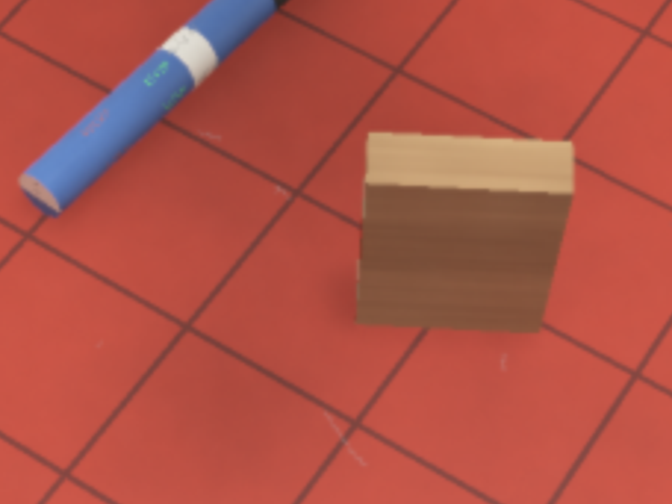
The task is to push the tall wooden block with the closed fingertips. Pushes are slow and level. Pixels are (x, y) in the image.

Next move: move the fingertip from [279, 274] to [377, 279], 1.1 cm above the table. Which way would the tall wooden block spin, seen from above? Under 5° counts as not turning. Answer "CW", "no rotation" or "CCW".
no rotation
